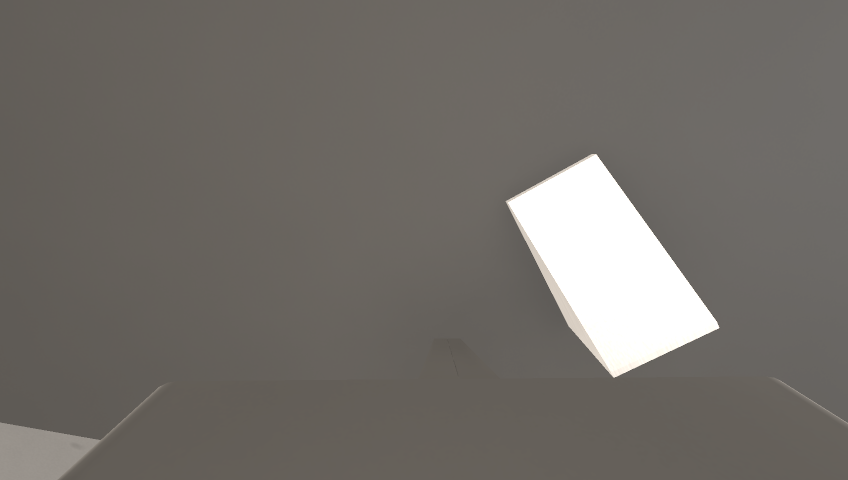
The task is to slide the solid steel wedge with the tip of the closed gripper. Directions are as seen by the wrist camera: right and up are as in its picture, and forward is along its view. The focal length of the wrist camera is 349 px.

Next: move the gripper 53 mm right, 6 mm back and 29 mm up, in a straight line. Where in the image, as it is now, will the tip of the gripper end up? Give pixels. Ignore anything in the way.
(615, 266)

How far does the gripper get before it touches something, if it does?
About 33 mm

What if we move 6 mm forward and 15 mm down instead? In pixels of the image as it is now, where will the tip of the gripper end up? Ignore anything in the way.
(444, 389)

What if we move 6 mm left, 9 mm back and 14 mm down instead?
(429, 406)

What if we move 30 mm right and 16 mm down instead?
(536, 398)
